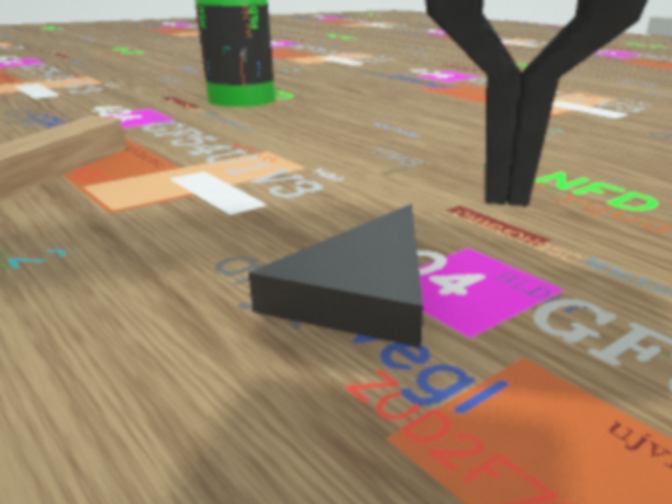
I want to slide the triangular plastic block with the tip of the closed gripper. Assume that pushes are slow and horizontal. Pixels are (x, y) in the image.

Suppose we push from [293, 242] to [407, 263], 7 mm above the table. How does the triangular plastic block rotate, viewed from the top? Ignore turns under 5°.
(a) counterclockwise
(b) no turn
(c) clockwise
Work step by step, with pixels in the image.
In the image, it goes mostly right.
The center of mass is at [364, 273].
The push's line passes above the center of mass.
Pushing right, above the center of mass, turns it clockwise.
Answer: c
